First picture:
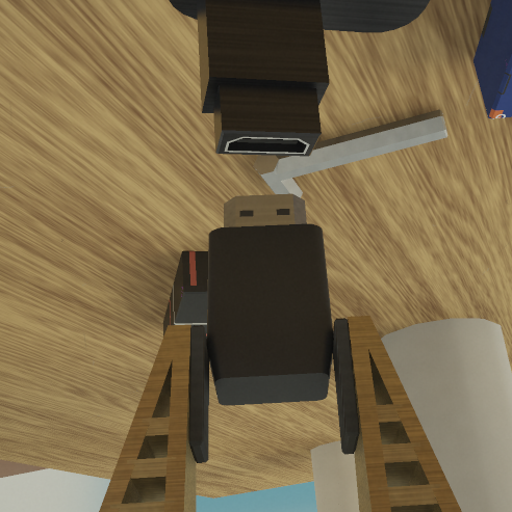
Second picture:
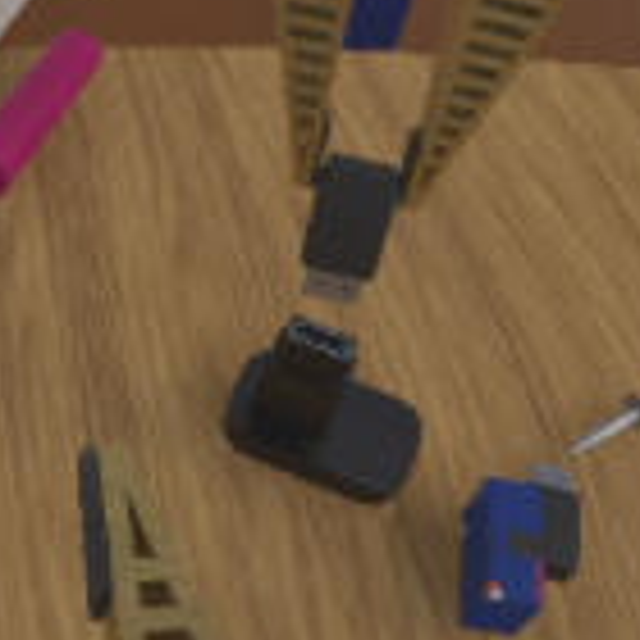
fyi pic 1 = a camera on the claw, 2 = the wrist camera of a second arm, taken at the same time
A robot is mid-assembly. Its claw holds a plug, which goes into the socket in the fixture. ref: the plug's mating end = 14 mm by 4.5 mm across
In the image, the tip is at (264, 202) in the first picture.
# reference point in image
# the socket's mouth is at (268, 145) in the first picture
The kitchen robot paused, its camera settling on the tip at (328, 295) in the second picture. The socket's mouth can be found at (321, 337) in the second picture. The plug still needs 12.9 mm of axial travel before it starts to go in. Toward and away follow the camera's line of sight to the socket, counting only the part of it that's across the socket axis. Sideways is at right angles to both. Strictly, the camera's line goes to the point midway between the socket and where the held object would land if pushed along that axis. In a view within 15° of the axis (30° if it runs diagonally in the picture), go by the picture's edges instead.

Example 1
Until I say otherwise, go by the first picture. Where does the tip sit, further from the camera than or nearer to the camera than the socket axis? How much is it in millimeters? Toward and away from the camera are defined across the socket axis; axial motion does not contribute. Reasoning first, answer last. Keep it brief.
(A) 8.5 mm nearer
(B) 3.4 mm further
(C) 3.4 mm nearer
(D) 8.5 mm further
The first picture: tip at (264, 202), socket at (268, 145)
The second picture: tip at (328, 295), socket at (321, 337)
Let g be the gap along the axis, d the offset away from the first picture's camera, and s the offset to the right in the first picture
s ≈ -1.4 mm
In the first picture it looks 9.9 mm out along the axis: 0.89 g + 0.46 d = 9.9
In the second picture it looks 10.2 mm out along the axis: 0.61 g - 0.77 d + 0.17 s = 10.2
Solving: g = 12.9 mm, d = -3.4 mm
Final answer: C
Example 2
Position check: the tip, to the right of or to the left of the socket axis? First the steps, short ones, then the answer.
Tip at (264, 202), socket at (268, 145)
Gap along the axis ≈ 12.9 mm
Pushed straight in, it lands at (259, 137)
Its miss has a component of 8.0 px to the left
Scale that way ≈ 5.5 px/mm
Offset = 8.0 / 5.5 = 1.5 mm
Final answer: left
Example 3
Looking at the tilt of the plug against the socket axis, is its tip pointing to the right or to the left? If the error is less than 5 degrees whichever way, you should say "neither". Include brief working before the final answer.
Tip at (264, 202)
30 mm back along its center line: (271, 352)
If it were straight, that would be at (277, 374)
The difference has a component of 4.4 px to the left
At about 6.48 px/mm, that's 4.4 / 6.48 = 0.7 mm
Its back end leans asin(0.7 / 30) = 1° that way, so its tip points to the right
Final answer: neither
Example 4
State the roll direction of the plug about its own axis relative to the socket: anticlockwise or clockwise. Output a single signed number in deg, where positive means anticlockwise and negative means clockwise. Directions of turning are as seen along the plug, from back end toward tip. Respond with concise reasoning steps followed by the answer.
Across its tip, its midline runs from (224, 204) to (304, 200)
Matched to the socket, that would run from (224, 199) to (303, 206)
So it's rolled about 11° anticlockwise
Final answer: 11
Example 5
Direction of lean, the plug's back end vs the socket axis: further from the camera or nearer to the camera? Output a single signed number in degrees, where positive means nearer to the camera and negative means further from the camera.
18
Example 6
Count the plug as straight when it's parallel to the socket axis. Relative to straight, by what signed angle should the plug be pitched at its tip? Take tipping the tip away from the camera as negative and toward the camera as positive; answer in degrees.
+18°
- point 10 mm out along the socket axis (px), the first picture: (272, 194)
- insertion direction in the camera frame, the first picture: [-0.09, -0.93, 0.36]
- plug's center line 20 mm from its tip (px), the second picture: (347, 226)
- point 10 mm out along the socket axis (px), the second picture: (330, 314)
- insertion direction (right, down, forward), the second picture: [-0.02, 0.57, 0.82]
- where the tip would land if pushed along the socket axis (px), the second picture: (317, 325)
